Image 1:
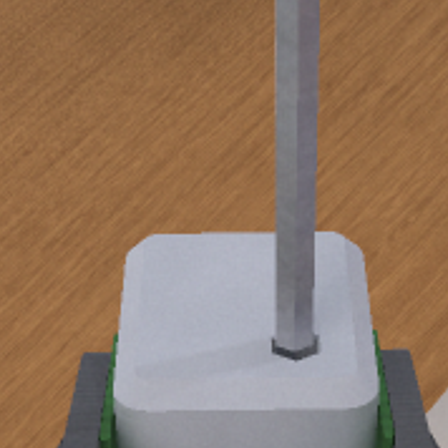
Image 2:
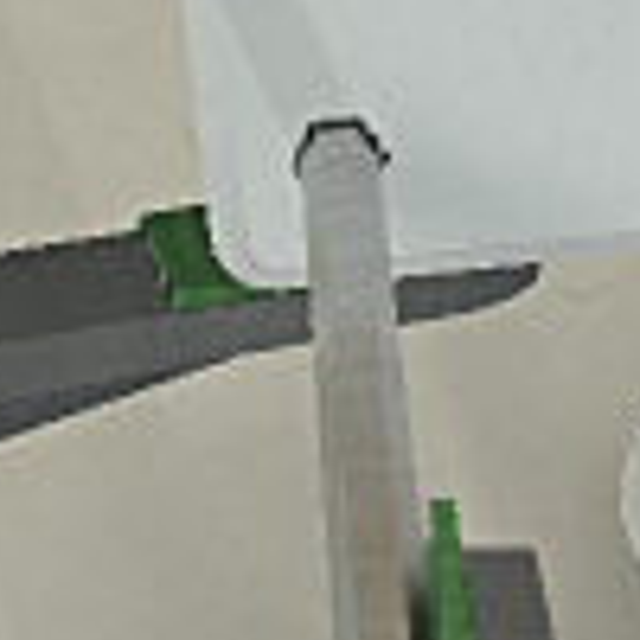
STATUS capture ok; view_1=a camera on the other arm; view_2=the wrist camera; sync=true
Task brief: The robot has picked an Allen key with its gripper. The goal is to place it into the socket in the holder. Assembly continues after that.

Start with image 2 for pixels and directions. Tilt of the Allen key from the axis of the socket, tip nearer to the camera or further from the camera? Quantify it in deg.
0 degrees
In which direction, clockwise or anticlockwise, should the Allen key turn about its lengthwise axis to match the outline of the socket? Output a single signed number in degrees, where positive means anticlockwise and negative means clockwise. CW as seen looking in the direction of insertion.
0
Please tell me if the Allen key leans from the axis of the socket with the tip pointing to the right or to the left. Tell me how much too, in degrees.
0 degrees
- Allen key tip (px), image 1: (293, 341)
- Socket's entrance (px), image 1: (295, 344)
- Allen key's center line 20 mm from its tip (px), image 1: (296, 154)
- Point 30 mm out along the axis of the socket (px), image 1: (299, 51)
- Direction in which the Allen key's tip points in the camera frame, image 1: [0.02, 0.78, 0.62]
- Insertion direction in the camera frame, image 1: [0.02, 0.78, 0.62]
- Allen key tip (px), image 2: (338, 159)
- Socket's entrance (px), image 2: (340, 160)
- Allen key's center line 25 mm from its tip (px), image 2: (356, 346)
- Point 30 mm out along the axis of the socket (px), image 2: (363, 389)
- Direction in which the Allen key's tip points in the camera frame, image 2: [0.00, -0.48, 0.88]
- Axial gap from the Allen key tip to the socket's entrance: 0.4 mm
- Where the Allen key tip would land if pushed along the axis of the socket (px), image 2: (338, 156)
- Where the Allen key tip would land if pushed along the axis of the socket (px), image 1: (293, 344)
